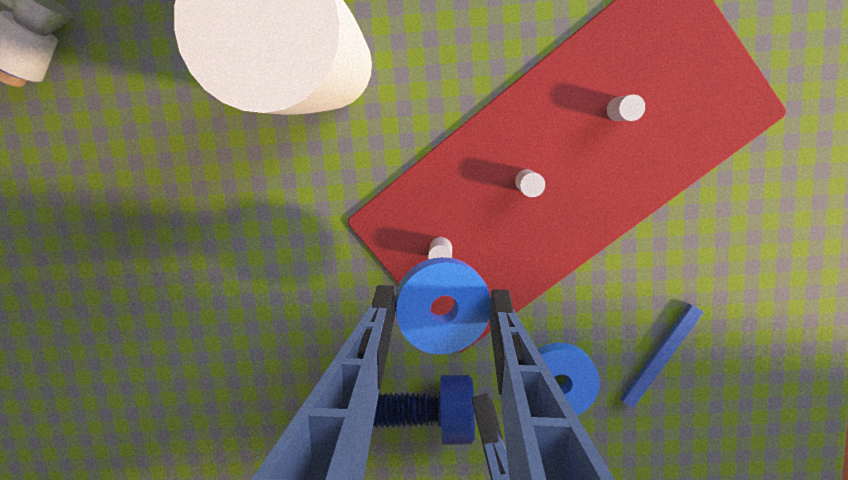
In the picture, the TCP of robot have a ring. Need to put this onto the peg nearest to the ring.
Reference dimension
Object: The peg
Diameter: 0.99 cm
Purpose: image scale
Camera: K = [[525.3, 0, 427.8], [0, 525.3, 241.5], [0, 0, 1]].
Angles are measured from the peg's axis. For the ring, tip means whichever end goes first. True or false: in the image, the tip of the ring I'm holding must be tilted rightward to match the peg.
True

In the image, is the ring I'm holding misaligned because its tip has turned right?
No

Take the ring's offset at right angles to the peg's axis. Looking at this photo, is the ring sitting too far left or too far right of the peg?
It's sitting too far right.

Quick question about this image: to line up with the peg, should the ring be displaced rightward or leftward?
It should be displaced leftward.

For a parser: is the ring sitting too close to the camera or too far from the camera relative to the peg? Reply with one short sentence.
It is too far from the camera.

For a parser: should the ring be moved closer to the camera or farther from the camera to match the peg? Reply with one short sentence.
It should be moved closer to the camera.

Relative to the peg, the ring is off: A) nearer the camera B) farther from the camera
B
